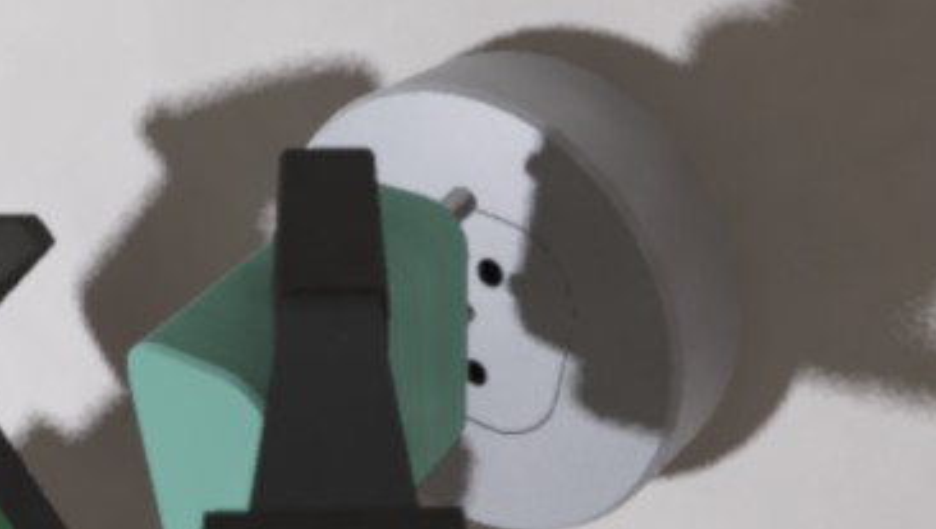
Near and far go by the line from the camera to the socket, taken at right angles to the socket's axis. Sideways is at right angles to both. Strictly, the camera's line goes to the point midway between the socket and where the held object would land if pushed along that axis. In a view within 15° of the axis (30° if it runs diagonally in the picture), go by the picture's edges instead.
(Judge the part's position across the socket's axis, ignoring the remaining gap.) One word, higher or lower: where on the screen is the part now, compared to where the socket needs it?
higher
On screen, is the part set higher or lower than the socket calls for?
higher
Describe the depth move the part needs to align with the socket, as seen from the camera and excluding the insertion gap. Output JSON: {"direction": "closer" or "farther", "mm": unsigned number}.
{"direction": "farther", "mm": 13}
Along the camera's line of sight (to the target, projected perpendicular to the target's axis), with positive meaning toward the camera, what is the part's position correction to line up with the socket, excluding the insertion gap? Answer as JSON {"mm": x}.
{"mm": -13}
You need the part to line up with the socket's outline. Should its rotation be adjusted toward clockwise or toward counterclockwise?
It should be adjusted toward clockwise.
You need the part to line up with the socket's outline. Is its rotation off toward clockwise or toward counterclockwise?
It's off toward counterclockwise.
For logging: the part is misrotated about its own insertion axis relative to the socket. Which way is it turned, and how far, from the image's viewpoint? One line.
counterclockwise 4 degrees
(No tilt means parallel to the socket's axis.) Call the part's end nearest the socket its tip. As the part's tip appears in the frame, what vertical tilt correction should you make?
Tip tilted down
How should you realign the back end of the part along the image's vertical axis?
Tilt it up
